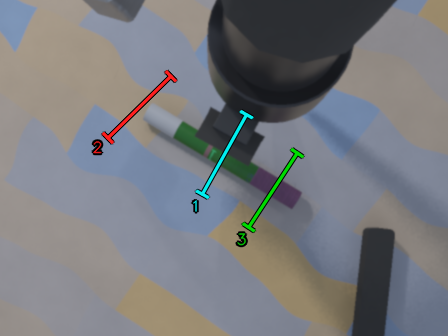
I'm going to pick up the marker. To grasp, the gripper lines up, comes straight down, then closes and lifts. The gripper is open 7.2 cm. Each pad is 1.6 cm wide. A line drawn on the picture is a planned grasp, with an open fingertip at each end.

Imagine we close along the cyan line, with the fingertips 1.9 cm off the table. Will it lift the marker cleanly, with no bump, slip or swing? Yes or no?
No
